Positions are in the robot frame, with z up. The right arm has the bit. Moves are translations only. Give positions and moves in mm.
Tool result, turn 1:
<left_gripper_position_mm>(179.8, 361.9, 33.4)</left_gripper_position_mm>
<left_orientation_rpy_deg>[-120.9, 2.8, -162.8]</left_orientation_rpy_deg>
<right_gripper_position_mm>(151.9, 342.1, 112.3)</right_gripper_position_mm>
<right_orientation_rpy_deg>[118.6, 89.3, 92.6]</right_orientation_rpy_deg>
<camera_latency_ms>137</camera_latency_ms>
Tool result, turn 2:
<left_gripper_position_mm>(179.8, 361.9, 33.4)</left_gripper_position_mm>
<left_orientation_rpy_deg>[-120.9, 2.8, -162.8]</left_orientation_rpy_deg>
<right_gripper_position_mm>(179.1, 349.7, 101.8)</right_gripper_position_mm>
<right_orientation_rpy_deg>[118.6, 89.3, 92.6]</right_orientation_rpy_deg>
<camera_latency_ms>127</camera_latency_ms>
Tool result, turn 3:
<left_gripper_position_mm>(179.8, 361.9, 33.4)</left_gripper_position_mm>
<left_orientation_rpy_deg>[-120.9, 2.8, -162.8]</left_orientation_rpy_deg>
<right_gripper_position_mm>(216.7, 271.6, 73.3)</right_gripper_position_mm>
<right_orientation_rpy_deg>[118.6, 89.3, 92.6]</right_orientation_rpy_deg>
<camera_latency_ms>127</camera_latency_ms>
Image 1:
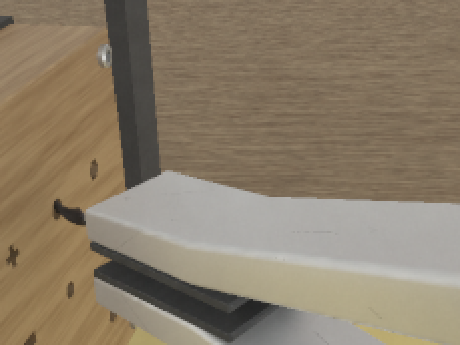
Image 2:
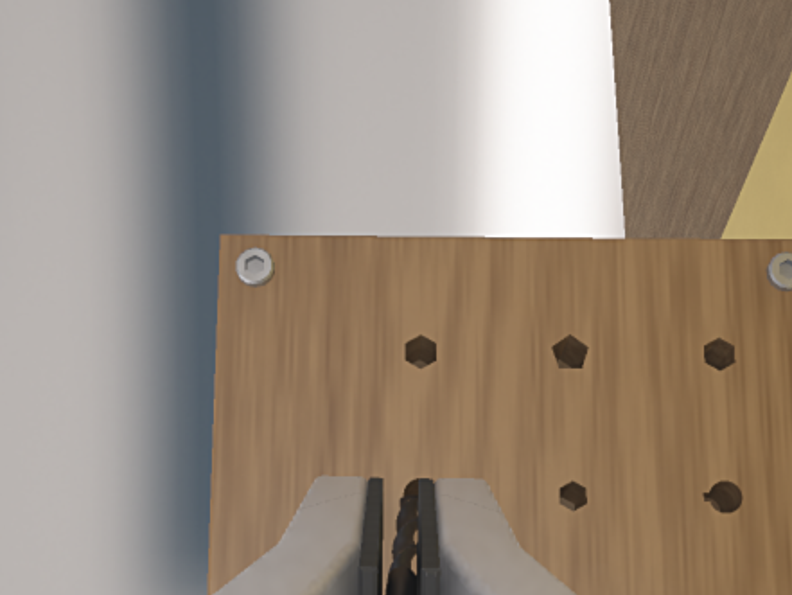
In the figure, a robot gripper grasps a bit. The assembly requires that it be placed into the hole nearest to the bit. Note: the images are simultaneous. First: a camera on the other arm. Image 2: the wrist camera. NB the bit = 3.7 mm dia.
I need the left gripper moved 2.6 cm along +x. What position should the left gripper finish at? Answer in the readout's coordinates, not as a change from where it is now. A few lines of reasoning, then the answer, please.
Now at (179.8, 361.9, 33.4)
Move by (26.0, 0.0, 0.0)
x: 179.8 + 26.0 = 205.8
y: 361.9 + 0.0 = 361.9
z: 33.4 + 0.0 = 33.4
Answer: (205.8, 361.9, 33.4)
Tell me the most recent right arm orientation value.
[118.6, 89.3, 92.6]
